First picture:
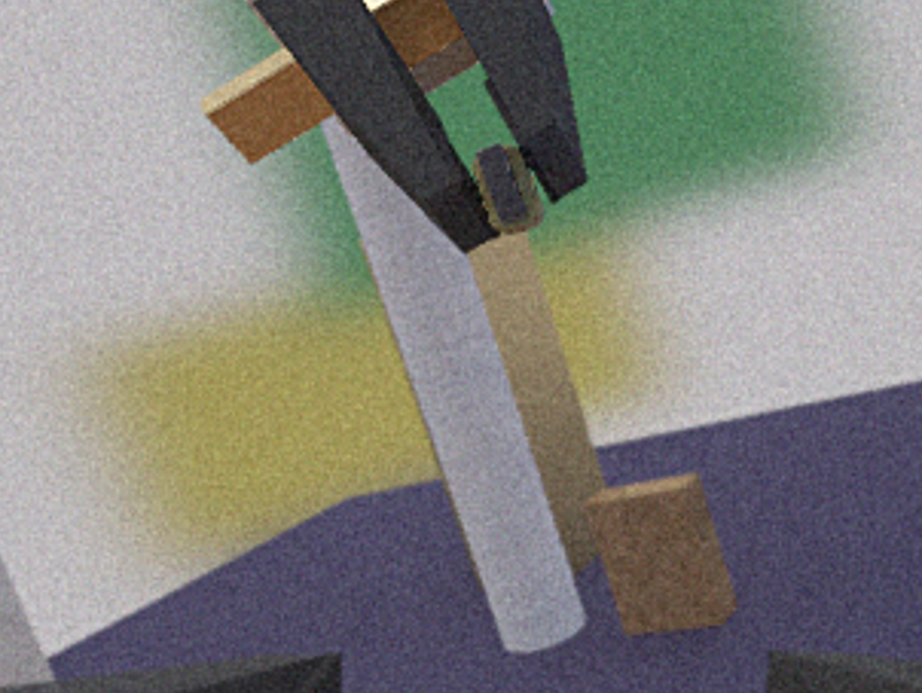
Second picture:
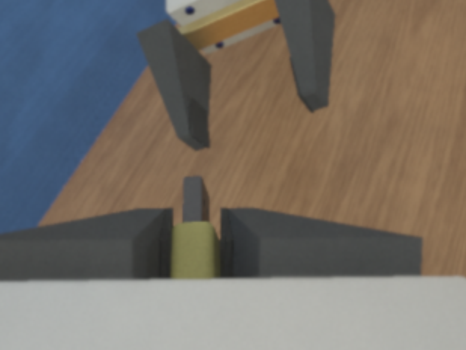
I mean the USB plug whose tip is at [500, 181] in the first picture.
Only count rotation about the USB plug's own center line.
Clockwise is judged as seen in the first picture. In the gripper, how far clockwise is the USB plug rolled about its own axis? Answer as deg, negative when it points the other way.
11
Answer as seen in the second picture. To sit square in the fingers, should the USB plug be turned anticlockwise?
no
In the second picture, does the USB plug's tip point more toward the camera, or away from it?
away
